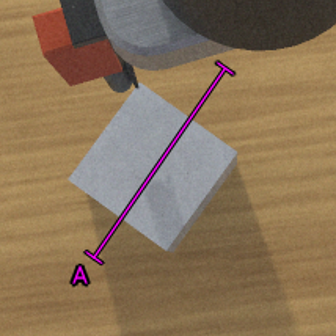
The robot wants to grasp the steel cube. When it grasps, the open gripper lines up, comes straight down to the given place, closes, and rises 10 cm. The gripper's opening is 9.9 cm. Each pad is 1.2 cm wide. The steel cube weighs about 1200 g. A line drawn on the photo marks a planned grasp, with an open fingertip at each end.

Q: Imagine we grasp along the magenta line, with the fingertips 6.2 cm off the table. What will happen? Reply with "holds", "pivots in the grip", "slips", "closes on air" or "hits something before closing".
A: closes on air
